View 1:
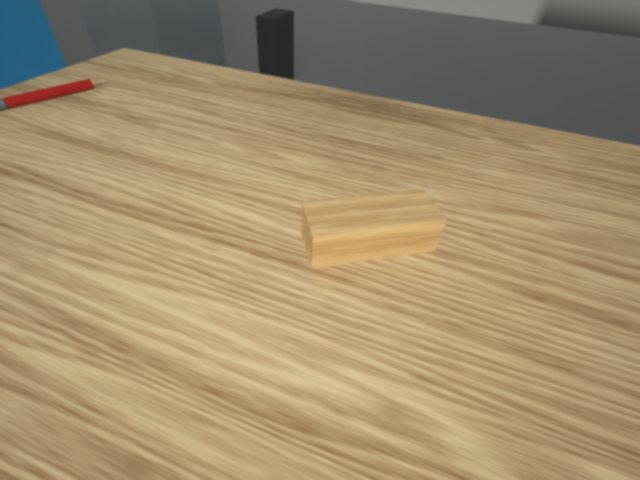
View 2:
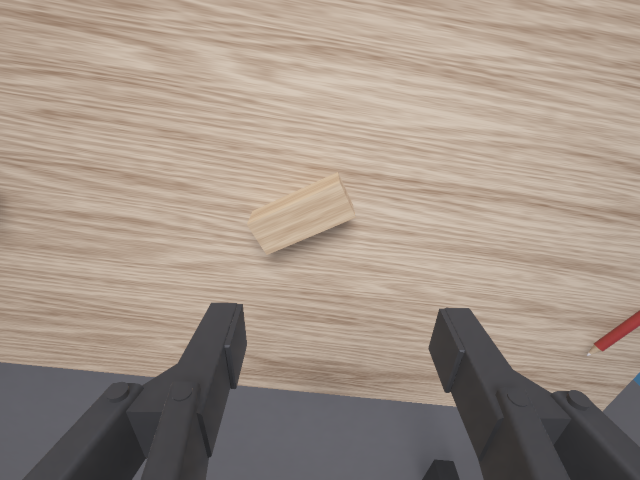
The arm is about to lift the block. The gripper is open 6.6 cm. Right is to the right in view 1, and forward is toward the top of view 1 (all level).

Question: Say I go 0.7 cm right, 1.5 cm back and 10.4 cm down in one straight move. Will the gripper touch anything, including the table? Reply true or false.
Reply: false
